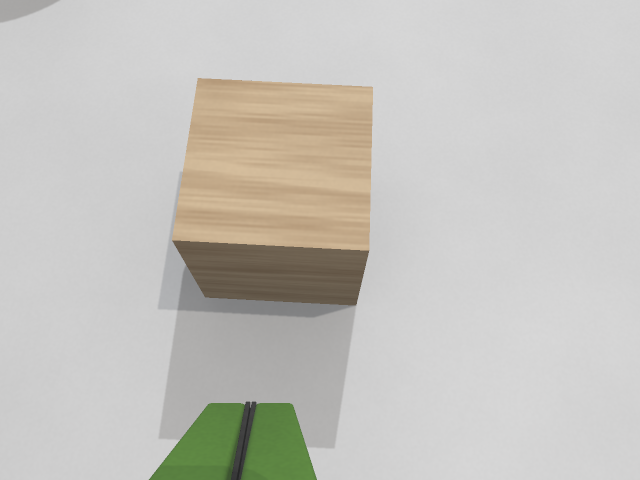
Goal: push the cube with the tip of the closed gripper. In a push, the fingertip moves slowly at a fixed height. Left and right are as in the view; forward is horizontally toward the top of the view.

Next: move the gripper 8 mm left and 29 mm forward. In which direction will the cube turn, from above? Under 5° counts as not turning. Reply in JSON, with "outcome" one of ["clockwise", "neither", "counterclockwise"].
{"outcome": "clockwise"}

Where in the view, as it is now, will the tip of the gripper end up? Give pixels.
(211, 246)

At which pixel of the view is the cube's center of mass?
(282, 200)
